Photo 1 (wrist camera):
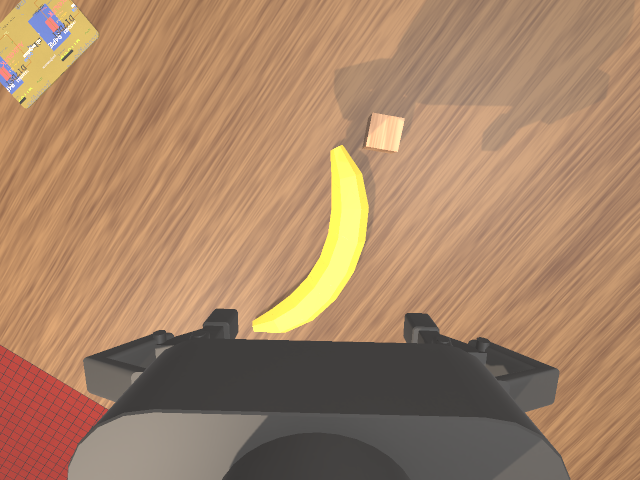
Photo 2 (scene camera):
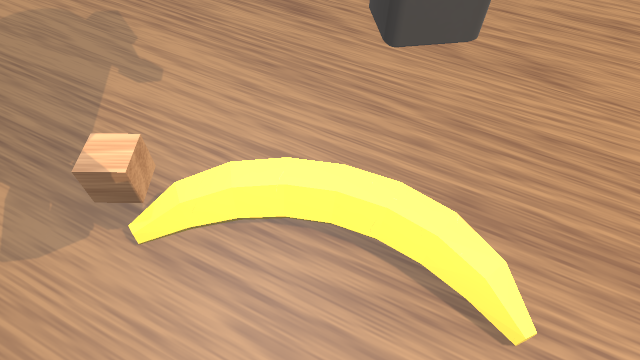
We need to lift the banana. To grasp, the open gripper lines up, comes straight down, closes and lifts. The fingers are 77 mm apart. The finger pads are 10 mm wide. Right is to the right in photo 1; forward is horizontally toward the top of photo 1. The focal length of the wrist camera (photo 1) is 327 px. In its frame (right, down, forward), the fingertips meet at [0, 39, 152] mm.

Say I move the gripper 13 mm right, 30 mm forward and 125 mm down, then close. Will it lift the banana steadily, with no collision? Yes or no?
Yes
